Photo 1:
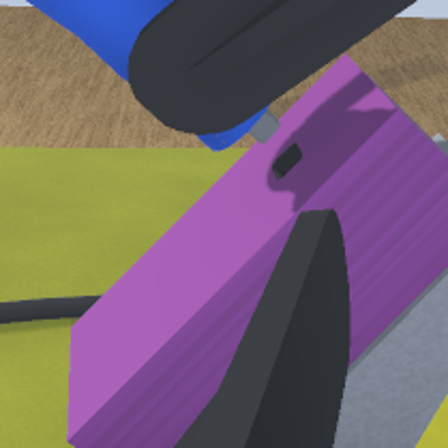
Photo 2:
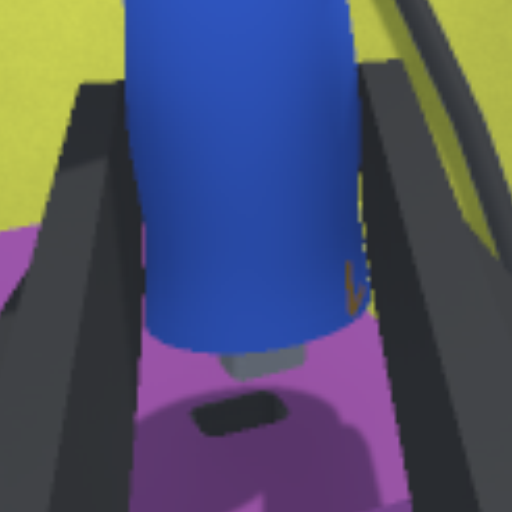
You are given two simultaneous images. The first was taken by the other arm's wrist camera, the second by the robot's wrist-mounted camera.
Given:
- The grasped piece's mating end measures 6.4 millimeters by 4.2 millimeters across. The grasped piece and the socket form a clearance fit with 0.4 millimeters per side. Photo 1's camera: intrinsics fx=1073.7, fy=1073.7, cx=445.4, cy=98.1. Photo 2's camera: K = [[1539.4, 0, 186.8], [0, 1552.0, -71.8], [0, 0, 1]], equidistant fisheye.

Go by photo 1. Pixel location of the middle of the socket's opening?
(287, 160)

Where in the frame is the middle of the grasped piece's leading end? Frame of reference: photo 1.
(268, 130)

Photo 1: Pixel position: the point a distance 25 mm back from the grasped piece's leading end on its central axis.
(138, 20)

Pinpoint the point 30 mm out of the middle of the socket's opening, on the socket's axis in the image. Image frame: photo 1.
(136, 25)

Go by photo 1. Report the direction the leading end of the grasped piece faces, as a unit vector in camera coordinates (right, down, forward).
[0.67, 0.63, 0.39]

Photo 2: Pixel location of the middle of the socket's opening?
(239, 413)

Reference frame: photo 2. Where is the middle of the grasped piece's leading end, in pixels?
(262, 364)

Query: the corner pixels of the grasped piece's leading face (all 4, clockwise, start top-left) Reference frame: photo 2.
(216, 362), (288, 344), (309, 364), (236, 384)

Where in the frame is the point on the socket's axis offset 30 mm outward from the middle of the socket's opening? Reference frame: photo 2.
(211, 64)

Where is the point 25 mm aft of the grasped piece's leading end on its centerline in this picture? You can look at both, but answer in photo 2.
(241, 63)

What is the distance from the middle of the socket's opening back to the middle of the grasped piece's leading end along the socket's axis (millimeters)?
4.9 mm

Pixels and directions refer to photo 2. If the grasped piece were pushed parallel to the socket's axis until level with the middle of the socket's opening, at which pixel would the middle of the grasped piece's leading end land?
(266, 415)

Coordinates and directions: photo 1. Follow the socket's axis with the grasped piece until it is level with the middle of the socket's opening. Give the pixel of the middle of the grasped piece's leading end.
(291, 150)

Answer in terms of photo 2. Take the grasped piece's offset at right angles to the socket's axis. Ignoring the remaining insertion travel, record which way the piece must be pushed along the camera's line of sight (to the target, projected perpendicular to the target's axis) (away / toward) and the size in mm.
Away, 0.7 mm

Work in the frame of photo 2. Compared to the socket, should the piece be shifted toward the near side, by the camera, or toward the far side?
Toward the far side, 0.7 mm.

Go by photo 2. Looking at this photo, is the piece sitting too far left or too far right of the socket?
It's sitting too far right.

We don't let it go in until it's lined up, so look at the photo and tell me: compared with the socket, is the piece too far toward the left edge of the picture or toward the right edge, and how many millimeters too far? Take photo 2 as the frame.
Toward the right edge, 2.2 mm

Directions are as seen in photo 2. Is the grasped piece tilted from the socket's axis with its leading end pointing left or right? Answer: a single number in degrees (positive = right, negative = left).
0

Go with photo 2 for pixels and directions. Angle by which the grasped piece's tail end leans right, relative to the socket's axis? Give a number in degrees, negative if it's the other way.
0

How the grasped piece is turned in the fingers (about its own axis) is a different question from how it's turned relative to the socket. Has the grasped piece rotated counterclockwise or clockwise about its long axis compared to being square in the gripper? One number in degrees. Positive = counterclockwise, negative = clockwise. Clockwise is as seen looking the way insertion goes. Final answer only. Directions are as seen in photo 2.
22

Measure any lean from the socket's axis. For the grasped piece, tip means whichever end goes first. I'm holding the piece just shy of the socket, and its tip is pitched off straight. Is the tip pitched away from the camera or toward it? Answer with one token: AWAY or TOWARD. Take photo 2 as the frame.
TOWARD

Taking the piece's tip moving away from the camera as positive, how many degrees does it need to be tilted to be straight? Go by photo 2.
2°

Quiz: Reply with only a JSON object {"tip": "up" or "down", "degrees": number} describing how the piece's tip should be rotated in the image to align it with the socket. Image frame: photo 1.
{"tip": "down", "degrees": 2}

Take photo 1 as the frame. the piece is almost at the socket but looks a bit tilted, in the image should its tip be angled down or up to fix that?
its tip should be angled down.

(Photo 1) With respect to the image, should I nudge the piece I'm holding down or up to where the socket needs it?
down
